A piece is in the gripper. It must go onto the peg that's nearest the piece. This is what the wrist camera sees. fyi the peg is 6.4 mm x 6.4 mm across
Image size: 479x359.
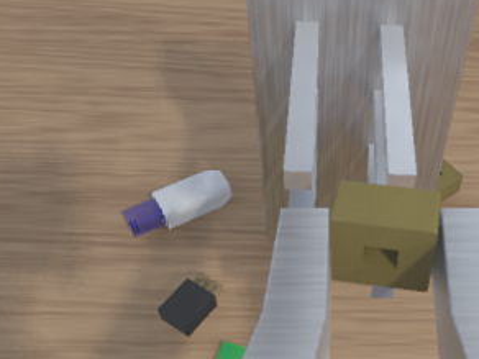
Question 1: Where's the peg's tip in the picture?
(401, 183)

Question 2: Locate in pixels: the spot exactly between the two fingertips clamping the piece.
(382, 236)

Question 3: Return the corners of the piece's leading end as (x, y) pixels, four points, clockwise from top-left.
(337, 178), (441, 190), (431, 252), (338, 240)

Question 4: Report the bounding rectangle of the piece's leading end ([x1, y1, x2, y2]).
[337, 178, 441, 252]

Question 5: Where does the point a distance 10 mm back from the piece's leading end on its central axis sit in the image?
(381, 253)

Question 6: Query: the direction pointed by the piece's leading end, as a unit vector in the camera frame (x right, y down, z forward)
[0.15, -0.77, 0.62]

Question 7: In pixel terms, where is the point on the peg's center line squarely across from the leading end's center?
(403, 222)

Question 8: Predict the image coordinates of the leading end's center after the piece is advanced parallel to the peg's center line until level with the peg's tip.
(384, 178)

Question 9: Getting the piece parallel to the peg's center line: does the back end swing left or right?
Right

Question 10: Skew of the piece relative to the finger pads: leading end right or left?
Right

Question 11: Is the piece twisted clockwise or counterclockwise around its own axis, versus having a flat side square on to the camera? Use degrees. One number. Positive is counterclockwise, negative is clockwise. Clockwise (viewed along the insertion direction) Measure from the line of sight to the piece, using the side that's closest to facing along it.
2.9

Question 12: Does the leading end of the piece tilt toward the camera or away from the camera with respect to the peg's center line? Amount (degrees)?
1.2° away

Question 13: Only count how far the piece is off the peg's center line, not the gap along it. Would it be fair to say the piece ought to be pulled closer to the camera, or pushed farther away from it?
pushed

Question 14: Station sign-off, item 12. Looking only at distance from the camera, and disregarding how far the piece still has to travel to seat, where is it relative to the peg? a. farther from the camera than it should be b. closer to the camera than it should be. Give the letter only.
b

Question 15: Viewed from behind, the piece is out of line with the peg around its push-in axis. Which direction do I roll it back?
Clockwise

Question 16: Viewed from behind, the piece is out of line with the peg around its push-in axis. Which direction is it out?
Counterclockwise
